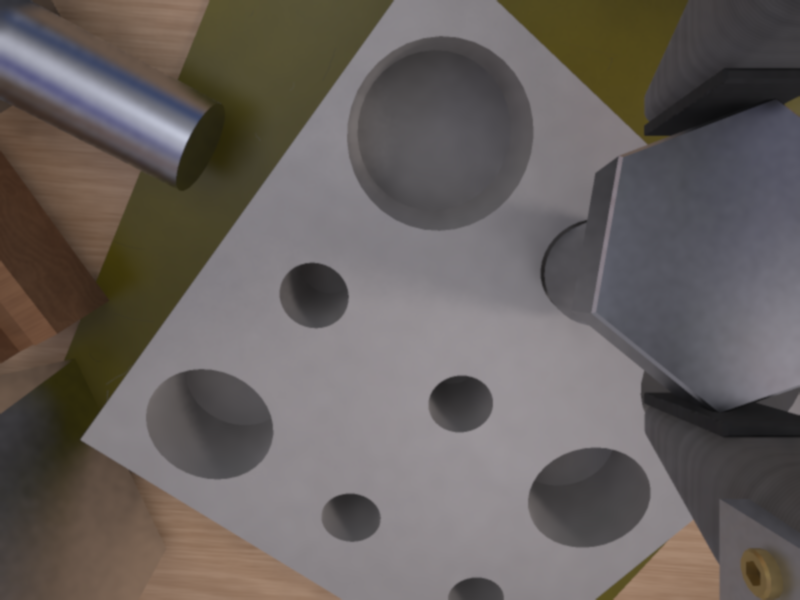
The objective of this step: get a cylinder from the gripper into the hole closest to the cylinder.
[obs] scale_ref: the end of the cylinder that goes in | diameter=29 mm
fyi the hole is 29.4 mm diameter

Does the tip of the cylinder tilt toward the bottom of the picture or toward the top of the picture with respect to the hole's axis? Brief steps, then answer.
Tip at (597, 274)
50 mm back along its center line: (678, 264)
If it were straight, that would be at (683, 347)
The difference has a component of 79.5 px toward the top of the picture
At about 5.01 px/mm, that's 79.5 / 5.01 = 15.9 mm
Its rear end leans asin(15.9 / 50) = 19° that way, so its tip points toward the bottom of the picture
Final answer: down
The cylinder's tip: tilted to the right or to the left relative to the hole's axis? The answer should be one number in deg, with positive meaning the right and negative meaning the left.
3
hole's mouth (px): (591, 269)
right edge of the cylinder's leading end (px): (649, 274)
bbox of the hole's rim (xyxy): [540, 218, 642, 316]
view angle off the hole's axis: 24 degrees
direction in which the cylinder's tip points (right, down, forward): [0.06, -0.01, 1.00]
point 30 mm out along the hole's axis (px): (632, 303)
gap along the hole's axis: 5.3 mm
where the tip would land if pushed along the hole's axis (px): (590, 269)
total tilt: 19 degrees
